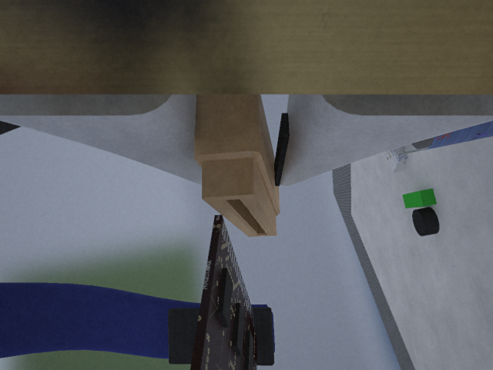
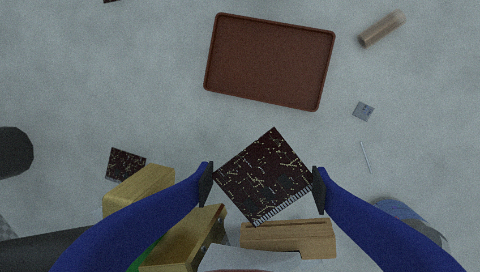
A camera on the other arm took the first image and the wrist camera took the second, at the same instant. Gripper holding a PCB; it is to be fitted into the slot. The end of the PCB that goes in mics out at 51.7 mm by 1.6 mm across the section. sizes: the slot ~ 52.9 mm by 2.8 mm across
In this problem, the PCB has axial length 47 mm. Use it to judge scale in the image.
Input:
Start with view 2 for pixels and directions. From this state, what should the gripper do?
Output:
Tilt the PCB's back end 32° to the right, pivoting on its leading end. Shift the PCB 2 mm to the left and 3 mm further from the camera. Then slide it straight in.
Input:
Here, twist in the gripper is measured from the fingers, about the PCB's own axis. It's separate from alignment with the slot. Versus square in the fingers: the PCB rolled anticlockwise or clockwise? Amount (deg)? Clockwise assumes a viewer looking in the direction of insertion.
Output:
1° clockwise
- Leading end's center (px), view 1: (240, 280)
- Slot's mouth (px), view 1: (250, 222)
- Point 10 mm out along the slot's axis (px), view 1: (251, 260)
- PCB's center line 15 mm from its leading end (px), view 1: (236, 337)
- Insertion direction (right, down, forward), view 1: [-0.03, -0.96, 0.27]
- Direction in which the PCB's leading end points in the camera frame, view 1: [0.05, -0.68, 0.73]
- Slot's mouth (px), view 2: (284, 224)
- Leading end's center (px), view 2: (286, 206)
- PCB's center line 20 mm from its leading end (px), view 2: (267, 183)
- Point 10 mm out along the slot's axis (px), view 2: (283, 210)
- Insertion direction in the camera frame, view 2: [0.13, 0.96, 0.24]
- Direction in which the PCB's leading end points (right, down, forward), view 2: [0.63, 0.77, 0.12]
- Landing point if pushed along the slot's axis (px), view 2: (288, 226)
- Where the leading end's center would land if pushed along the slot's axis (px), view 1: (239, 224)
